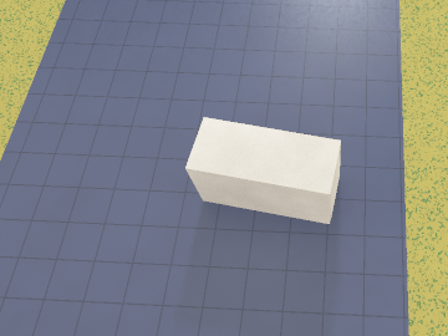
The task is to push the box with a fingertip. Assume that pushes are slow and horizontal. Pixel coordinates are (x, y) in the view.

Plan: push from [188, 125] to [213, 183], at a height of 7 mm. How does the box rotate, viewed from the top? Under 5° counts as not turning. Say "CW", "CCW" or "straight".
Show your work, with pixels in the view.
In the view, it goes mostly down.
The center of mass is at [268, 172]. Projected to the push's height, it's at [271, 182].
The push's line passes left of the center of mass.
Pushing down, left of the center of mass, turns it counterclockwise.
Answer: CCW
